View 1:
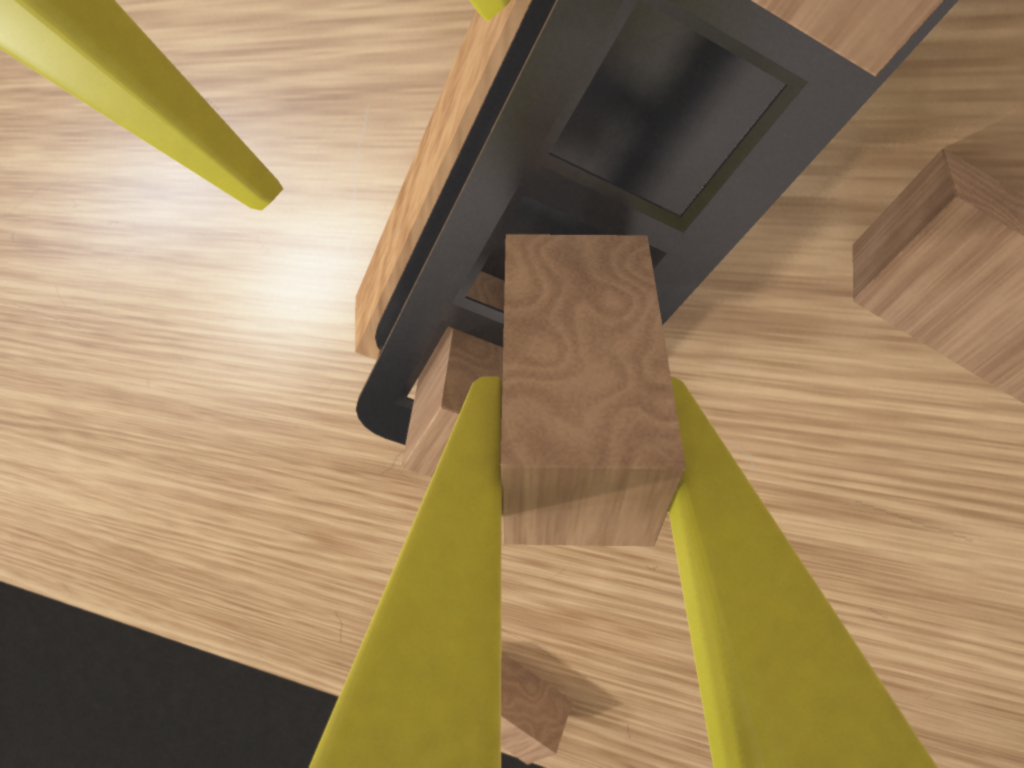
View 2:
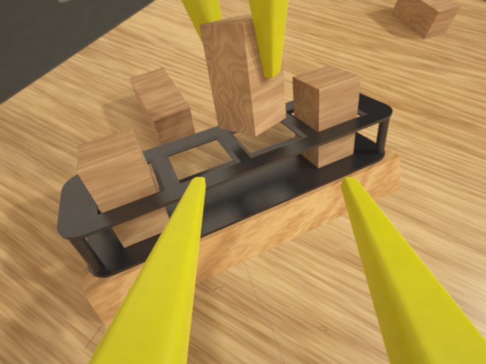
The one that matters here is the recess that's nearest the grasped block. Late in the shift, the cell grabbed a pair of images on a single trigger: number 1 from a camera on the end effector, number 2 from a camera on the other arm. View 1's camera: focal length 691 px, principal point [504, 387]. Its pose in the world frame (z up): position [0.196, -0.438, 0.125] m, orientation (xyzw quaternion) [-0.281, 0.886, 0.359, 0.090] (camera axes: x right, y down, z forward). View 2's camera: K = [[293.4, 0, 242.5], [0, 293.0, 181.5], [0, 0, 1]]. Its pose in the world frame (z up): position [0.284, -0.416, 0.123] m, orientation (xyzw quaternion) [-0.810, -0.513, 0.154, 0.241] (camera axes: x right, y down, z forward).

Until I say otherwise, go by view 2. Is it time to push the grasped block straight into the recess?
No. Tilt the grasped block's back end 5.0° closer to the camera, pivoting on its tip. Roll it 25.7° clockwise, as seen from its back end. Move the grasped block 5.9 mm right and 2.4 mm farther from the camera. Then push it straight in.
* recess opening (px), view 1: [554, 279]
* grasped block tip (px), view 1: [571, 285]
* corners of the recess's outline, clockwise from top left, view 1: [524, 198], [652, 256], [579, 346], [464, 300]
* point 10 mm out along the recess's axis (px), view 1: [554, 313]
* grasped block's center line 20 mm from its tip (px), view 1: [576, 370]
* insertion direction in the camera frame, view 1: [0.06, -0.74, 0.67]
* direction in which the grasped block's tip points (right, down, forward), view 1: [0.02, -0.79, 0.61]
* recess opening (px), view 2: [265, 134]
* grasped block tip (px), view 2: [252, 123]
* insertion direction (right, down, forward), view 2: [0.15, 0.77, 0.62]
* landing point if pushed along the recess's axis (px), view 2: [254, 137]
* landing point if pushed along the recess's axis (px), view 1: [570, 256]

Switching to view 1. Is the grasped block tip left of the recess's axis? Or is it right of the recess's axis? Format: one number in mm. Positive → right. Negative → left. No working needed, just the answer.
3.2

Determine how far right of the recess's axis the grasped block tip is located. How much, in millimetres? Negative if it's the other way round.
3.2
